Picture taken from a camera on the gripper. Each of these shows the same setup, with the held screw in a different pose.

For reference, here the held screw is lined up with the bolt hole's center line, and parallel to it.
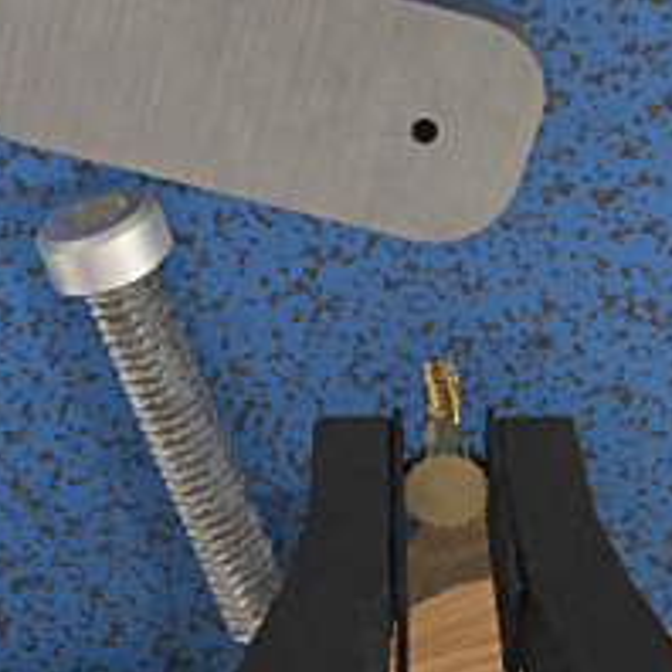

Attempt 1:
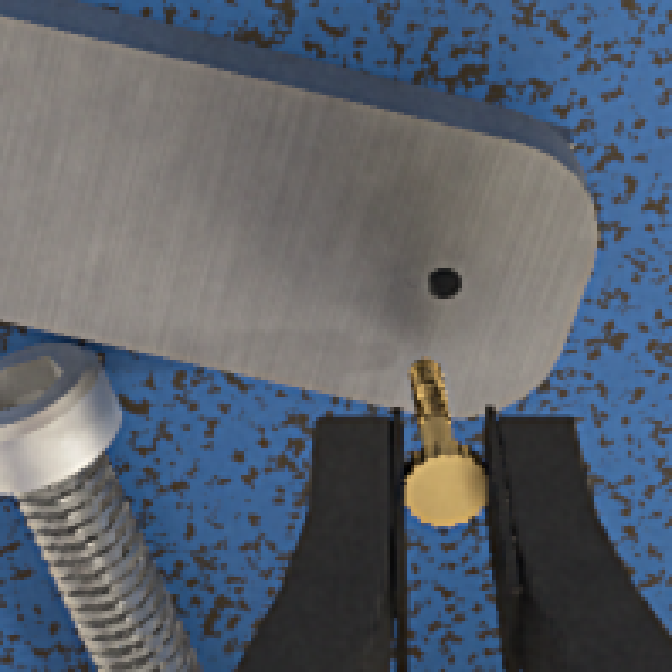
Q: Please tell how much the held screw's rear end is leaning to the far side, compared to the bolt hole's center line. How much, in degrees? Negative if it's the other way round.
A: 0
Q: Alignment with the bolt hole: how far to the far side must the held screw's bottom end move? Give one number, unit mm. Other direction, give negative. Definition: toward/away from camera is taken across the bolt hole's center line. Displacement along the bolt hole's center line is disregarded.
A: -7
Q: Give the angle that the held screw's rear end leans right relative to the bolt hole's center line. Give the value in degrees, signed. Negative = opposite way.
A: 3
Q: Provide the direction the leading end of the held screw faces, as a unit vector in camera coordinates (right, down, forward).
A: [-0.06, -0.40, 0.92]

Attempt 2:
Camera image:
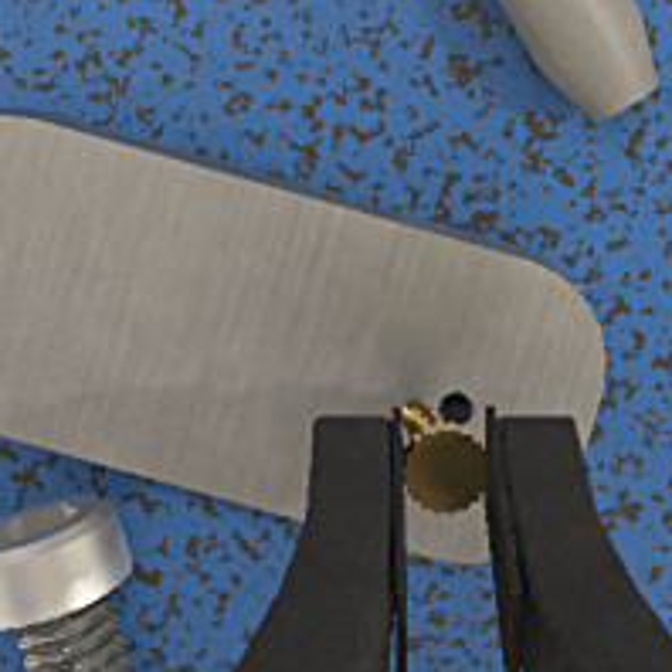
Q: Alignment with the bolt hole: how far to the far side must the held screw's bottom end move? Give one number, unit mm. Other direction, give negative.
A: 1
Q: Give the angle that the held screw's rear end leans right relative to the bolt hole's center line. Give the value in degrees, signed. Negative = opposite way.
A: 7
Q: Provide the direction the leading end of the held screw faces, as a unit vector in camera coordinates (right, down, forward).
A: [-0.11, -0.08, 0.99]
